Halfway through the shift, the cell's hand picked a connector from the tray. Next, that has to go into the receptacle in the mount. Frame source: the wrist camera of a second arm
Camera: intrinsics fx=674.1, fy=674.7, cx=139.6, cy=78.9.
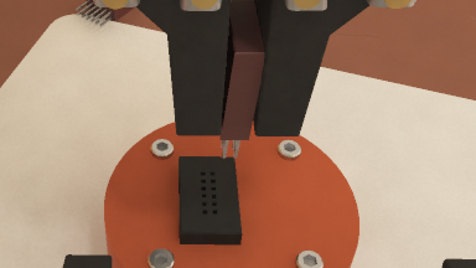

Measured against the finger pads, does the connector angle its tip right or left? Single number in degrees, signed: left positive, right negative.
3
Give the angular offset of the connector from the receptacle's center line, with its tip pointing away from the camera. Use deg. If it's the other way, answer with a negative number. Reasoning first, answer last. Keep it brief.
Tip at (226, 135)
30 mm back along its center line: (243, 36)
If it were straight, that would be at (235, 32)
The difference has a component of 3.7 px closer to the camera
At about 3.09 px/mm, that's 3.7 / 3.09 = 1.2 mm
Its tail end leans asin(1.2 / 30) = 2° that way, so its tip points farther from the camera
Final answer: 2
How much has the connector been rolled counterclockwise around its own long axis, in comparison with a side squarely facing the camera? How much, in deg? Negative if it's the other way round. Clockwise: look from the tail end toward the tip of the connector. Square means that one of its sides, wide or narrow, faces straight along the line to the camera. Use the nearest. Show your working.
Across its tip, its midline runs from (219, 135) to (233, 135)
Square to the camera, that would run from (219, 133) to (233, 136)
So it's rolled about 13° counterclockwise
Final answer: 13
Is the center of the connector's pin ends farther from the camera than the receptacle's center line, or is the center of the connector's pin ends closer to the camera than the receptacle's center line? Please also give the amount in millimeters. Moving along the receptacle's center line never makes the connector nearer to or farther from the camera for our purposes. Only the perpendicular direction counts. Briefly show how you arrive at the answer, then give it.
Tip at (226, 135), receptacle at (208, 192)
Gap along the axis ≈ 27.3 mm
Pushed straight in, it lands at (220, 208)
Its miss has a component of 14.5 px closer to the camera
Scale that way ≈ 3.07 px/mm
Offset = 14.5 / 3.07 = 4.7 mm
Final answer: 4.7 mm closer
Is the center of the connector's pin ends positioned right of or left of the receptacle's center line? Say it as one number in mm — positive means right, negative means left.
3.2
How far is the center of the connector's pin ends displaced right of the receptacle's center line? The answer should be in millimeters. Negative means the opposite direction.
3.2
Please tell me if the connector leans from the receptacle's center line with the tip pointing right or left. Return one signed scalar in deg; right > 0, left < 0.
-3
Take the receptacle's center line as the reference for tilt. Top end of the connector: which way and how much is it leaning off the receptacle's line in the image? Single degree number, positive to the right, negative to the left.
3°
